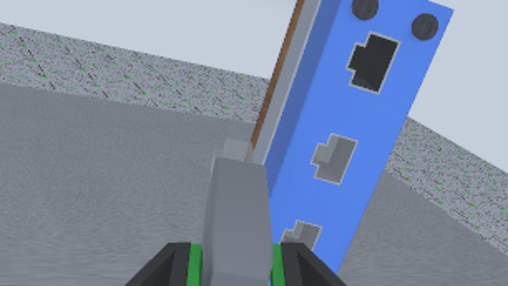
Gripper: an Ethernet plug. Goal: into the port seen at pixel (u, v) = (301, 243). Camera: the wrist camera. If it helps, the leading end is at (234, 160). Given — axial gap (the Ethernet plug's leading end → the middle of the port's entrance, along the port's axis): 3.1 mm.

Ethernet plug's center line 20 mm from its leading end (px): (234, 200)
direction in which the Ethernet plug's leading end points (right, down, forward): [0.00, -0.56, 0.83]
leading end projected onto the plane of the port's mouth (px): (234, 156)
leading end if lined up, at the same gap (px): (303, 248)
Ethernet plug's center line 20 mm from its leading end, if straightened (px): (239, 191)
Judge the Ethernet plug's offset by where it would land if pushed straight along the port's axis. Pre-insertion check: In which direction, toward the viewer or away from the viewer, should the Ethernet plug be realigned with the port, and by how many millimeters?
Away from the viewer, 29.2 mm
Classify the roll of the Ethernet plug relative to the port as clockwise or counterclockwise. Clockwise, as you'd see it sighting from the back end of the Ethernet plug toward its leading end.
counterclockwise
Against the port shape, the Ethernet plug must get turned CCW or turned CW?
CW
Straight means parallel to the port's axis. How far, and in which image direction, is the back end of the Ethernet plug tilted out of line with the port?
4.4° to the left
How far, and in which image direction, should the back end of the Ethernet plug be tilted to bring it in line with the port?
4.4° to the right
